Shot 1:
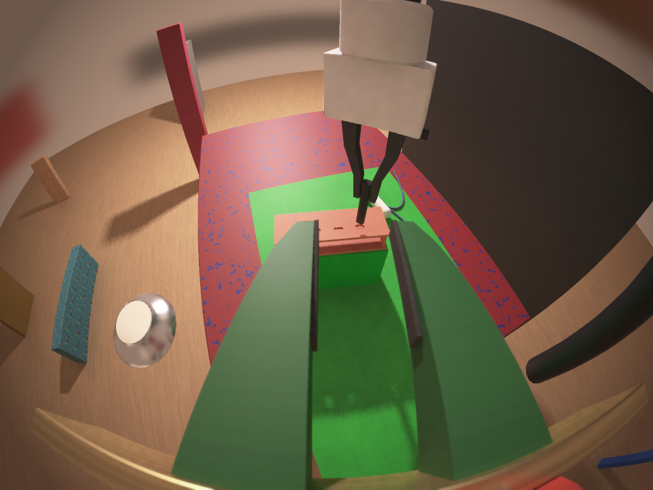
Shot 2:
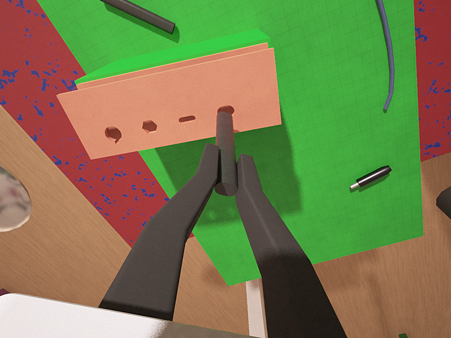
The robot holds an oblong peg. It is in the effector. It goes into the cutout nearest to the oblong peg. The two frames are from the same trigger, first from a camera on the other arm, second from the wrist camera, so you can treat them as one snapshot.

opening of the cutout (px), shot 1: (359, 226)
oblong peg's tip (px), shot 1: (360, 221)
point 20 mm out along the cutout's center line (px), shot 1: (361, 215)
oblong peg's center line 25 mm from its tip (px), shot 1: (362, 208)
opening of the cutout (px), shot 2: (225, 112)
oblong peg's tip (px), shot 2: (224, 117)
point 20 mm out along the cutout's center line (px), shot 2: (225, 123)
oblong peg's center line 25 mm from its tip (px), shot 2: (225, 138)
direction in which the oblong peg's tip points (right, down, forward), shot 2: [-0.02, -0.61, 0.79]
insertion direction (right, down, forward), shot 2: [0.00, -0.52, 0.86]
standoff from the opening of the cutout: 9.8 mm
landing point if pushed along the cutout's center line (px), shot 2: (224, 112)
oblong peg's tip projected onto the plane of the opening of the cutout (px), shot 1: (359, 226)
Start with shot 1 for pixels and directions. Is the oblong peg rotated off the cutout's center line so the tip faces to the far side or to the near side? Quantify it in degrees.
6° to the far side
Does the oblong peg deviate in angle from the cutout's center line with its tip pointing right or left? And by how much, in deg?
2° left
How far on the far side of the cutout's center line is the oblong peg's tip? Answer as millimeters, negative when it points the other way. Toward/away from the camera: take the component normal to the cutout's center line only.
-0.2
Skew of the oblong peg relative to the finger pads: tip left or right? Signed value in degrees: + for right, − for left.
-3
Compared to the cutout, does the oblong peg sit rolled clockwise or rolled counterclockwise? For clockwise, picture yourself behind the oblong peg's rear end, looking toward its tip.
clockwise
